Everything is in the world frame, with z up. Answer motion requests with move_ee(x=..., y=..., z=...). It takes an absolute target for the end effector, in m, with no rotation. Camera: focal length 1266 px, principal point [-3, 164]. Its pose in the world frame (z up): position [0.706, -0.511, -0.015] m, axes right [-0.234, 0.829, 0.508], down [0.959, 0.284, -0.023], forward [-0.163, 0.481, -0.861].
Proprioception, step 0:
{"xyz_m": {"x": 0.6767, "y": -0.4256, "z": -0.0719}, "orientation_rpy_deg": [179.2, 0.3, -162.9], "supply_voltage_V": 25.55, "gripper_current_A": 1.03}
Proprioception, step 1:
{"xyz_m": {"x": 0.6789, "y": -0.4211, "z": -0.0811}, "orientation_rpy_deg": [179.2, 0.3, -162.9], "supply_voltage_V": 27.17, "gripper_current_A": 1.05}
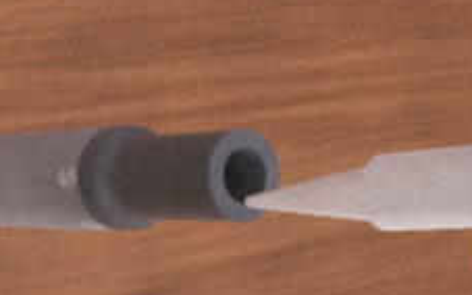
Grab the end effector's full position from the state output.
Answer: {"x": 0.6789, "y": -0.4211, "z": -0.0811}
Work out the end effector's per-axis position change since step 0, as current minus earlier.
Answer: {"x": 0.0022, "y": 0.0045, "z": -0.0092}
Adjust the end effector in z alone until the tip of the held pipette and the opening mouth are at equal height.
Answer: move_ee(x=0.6789, y=-0.4211, z=-0.0933)
